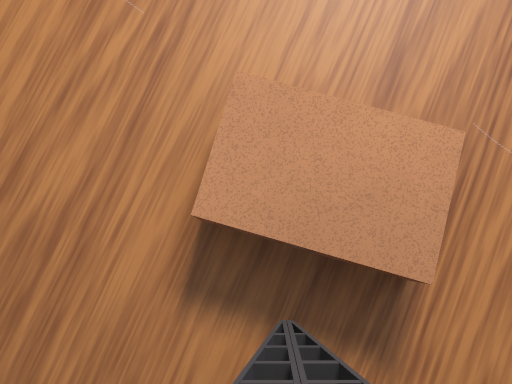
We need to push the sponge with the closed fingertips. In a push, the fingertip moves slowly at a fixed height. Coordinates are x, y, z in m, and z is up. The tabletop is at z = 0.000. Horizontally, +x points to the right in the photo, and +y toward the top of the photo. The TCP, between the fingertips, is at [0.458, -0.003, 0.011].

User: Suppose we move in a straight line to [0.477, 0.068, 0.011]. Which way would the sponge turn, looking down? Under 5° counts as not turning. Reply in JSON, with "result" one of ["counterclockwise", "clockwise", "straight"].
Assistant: {"result": "straight"}

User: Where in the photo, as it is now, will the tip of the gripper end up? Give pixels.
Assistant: [328, 161]

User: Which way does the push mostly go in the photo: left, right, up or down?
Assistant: up

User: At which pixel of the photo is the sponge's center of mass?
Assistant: [324, 179]

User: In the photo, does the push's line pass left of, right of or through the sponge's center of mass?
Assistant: Through it
